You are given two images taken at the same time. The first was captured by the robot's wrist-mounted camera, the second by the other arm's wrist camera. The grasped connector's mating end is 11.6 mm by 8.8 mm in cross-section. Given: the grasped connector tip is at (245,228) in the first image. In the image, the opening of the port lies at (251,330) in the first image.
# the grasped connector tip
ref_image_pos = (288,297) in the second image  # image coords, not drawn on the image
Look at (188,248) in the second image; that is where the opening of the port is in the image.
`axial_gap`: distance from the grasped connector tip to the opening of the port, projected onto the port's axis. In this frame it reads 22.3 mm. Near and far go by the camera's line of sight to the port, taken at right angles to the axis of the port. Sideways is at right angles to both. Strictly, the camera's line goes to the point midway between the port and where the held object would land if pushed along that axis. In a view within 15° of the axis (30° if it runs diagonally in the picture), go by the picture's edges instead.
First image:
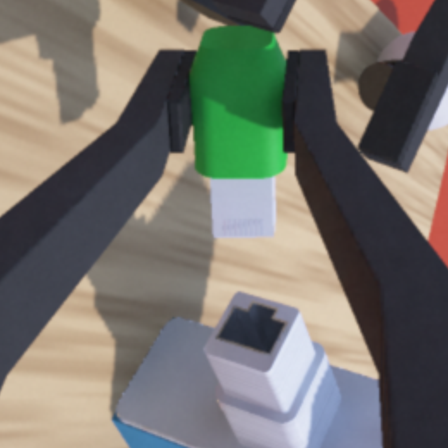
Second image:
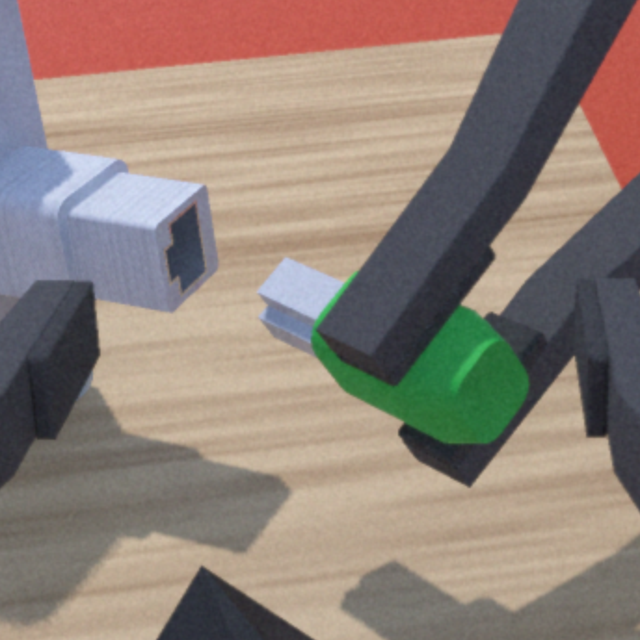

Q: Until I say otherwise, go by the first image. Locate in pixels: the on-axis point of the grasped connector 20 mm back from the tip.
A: (241,137)

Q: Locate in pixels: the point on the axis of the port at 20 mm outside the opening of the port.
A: (226,271)

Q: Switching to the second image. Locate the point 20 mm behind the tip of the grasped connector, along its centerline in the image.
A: (383,341)

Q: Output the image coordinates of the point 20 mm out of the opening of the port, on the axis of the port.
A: (302,267)

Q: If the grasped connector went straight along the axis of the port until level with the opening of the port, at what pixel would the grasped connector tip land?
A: (157,274)

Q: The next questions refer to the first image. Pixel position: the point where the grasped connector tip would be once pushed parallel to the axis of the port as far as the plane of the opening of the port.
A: (271,295)

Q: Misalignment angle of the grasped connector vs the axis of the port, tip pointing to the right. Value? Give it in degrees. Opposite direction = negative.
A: -17

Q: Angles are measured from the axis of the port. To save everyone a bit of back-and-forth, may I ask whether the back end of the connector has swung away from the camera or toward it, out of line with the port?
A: Away

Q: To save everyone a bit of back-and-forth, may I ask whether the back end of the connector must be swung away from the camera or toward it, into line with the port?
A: Toward

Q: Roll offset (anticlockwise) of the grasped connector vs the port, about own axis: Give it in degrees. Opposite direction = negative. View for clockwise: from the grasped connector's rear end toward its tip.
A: 26

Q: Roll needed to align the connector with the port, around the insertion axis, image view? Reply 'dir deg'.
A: cw 26

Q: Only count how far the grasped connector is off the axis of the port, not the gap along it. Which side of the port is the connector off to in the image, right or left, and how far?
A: Right, 6.5 mm

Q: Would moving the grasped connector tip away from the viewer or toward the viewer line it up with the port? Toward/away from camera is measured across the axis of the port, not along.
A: Toward

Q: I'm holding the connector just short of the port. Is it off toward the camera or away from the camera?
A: It's off away from the camera.

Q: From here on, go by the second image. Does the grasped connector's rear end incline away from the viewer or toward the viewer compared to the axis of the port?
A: Toward
